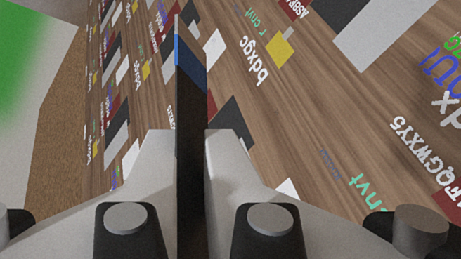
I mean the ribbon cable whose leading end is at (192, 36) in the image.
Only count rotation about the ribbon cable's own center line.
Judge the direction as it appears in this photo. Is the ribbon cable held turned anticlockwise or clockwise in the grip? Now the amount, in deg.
Anticlockwise, 19.4°
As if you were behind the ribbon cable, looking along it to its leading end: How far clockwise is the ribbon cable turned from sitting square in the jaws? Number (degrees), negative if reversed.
-19.4
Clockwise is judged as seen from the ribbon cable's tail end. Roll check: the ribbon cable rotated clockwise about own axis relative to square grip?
No
